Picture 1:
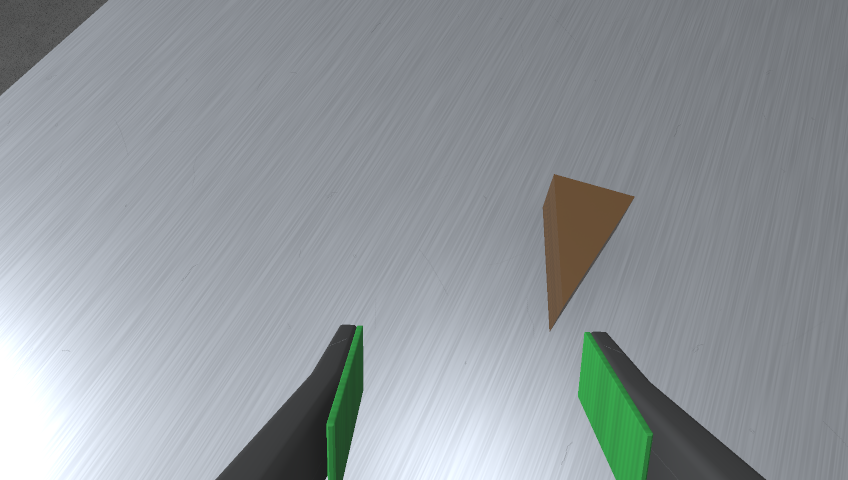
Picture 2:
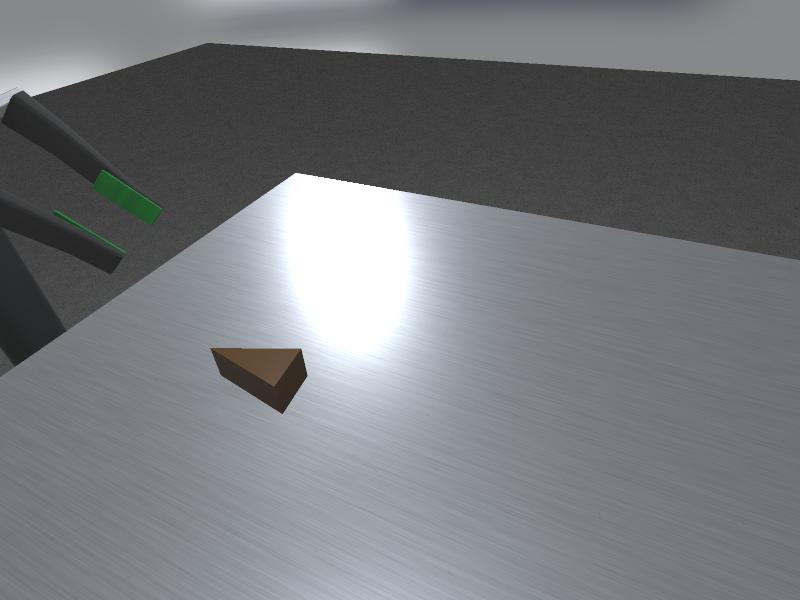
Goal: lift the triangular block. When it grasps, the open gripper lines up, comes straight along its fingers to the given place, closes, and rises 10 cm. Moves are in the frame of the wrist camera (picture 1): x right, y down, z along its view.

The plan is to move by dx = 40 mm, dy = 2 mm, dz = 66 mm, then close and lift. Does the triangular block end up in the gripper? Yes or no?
No

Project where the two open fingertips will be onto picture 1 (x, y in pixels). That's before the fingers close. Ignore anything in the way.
(503, 323) and (647, 327)
